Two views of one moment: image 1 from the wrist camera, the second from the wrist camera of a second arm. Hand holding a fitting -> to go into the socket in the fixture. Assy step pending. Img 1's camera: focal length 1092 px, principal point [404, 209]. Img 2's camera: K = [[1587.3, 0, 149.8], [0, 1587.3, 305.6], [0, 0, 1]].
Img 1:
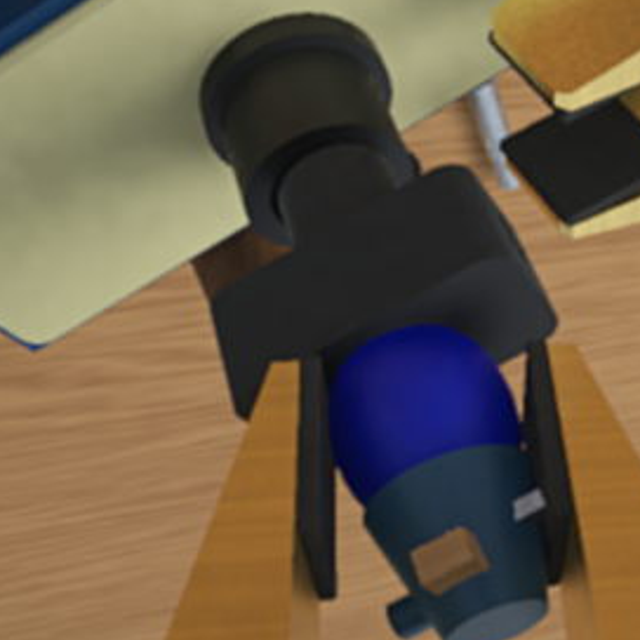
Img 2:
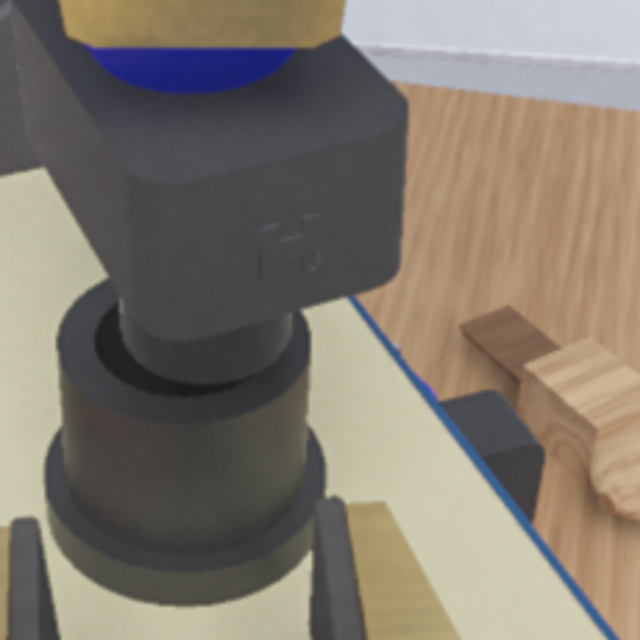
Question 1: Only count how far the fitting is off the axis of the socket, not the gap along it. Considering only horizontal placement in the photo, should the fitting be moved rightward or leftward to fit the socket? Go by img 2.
It should be moved leftward.

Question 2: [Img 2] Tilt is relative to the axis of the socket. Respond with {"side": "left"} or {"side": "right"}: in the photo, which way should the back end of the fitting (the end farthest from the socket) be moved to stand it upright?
{"side": "right"}

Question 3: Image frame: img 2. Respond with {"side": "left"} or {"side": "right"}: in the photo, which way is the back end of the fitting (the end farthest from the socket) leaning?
{"side": "left"}
